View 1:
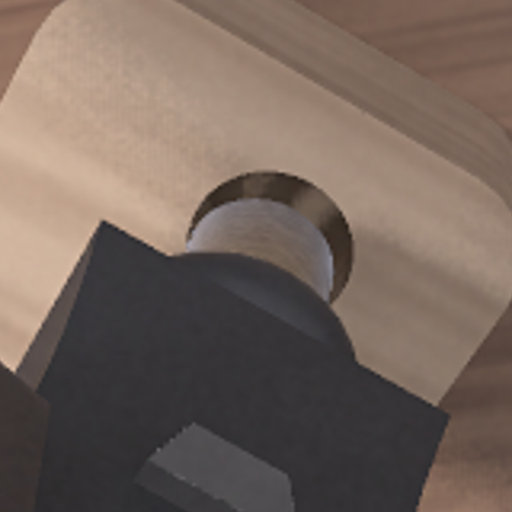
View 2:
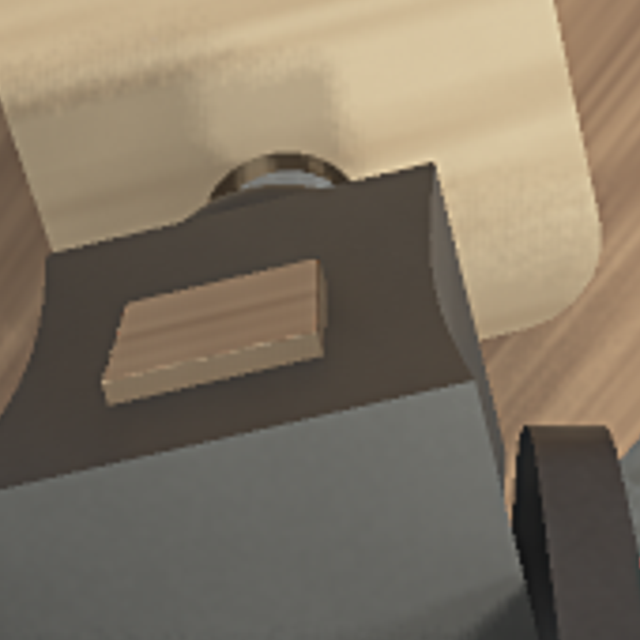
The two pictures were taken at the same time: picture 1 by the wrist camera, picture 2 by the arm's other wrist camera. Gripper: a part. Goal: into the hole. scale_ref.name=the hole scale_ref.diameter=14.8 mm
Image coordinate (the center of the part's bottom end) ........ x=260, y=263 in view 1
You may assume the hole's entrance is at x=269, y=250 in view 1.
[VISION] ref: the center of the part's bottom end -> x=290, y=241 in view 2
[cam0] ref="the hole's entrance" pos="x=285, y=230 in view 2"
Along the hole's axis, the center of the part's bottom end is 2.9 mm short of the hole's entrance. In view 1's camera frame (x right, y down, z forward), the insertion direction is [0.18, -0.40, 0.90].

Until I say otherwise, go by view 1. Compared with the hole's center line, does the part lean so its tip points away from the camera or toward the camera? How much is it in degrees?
toward, 7°
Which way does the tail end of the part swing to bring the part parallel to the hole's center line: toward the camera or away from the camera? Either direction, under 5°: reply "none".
toward
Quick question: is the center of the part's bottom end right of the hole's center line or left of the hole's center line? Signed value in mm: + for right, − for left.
-0.4
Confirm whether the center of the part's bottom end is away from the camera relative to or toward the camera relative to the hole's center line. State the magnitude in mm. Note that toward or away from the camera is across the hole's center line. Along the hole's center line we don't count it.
away, 0.1 mm
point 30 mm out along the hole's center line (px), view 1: x=218, y=401
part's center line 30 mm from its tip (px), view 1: x=192, y=459
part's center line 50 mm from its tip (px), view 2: x=268, y=509
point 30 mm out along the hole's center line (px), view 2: x=296, y=402
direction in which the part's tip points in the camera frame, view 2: [0.00, -0.29, 0.96]
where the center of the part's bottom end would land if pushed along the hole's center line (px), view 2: x=289, y=226
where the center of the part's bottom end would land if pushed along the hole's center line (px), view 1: x=264, y=250
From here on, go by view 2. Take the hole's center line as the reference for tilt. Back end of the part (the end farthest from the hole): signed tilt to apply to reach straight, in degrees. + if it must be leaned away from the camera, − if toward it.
6°
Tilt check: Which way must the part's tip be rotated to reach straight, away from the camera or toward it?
The tip must be rotated 6° toward the camera.
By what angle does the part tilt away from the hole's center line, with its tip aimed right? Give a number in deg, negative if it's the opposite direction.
+3
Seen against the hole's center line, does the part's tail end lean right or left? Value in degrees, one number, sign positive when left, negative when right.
+3
